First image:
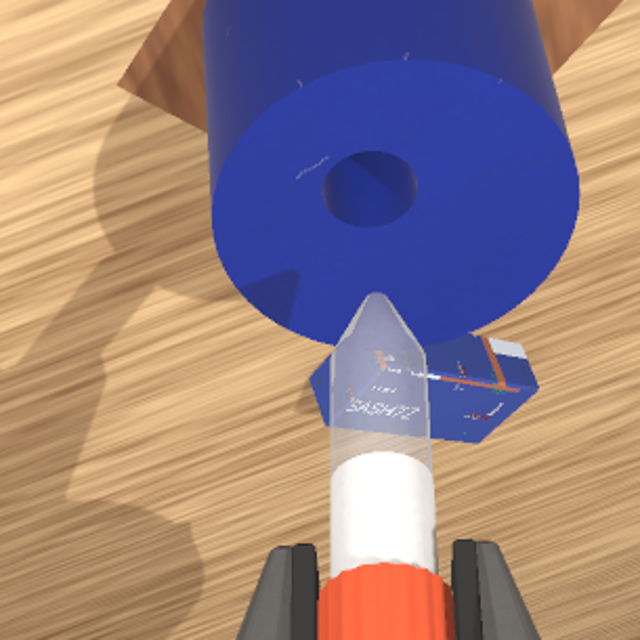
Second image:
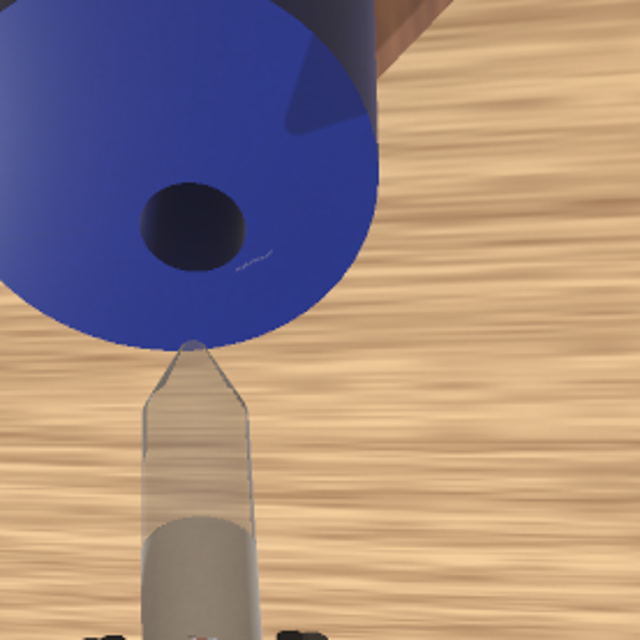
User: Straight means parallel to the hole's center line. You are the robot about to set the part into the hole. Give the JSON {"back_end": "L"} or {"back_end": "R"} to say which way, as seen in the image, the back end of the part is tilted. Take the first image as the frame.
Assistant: {"back_end": "L"}
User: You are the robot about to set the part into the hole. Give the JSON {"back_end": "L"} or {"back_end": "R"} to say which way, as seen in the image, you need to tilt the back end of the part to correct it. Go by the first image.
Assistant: {"back_end": "R"}
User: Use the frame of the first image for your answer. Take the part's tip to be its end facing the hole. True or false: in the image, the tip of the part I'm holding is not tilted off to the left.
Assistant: True
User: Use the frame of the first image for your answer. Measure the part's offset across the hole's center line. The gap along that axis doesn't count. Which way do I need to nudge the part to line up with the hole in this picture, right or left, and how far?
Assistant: Right, 1.0 mm
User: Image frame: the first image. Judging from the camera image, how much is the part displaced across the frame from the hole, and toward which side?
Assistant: 1.0 mm toward the left
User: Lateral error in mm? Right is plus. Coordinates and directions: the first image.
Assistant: -1.0 mm
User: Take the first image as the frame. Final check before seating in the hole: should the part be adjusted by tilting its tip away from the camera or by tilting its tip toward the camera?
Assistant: It should be adjusted by tilting its tip 2° toward the camera.
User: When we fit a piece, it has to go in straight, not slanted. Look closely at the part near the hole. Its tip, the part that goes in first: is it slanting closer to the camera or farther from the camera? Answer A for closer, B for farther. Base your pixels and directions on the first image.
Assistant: B
